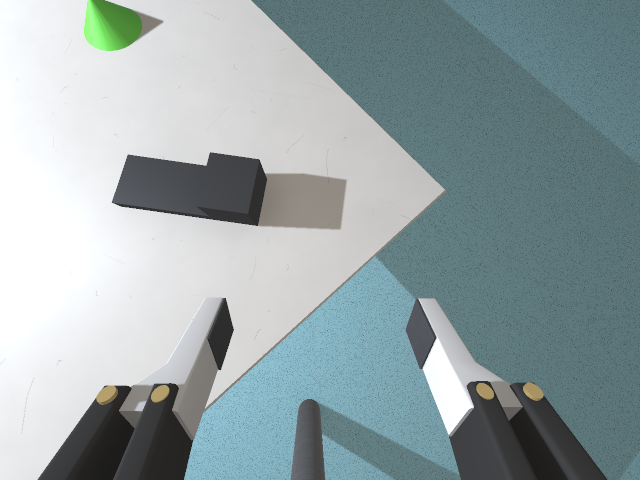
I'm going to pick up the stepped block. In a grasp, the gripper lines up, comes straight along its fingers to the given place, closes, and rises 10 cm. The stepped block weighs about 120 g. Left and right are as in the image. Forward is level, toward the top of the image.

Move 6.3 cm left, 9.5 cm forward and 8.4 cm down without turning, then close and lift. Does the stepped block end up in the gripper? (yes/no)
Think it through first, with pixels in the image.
Open fingertips: (195, 191) and (292, 193)
Their height above the table: 2.9 cm
Way in: clear.
The fingers overlap it by 2.2 cm from their tips.
Width at the pads: 4.3 cm
Once gripped, the pads press on it head-on.
Weight: about 120 g
Center of mass: (210, 189)
The pads can hold that.
Answer: yes

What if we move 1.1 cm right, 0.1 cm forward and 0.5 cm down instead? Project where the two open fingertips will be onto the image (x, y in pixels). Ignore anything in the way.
(256, 311) and (428, 311)

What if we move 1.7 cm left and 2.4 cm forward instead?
(196, 261) and (371, 262)

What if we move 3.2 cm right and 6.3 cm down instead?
(304, 306) and (419, 306)

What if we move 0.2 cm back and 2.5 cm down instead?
(244, 313) and (393, 314)
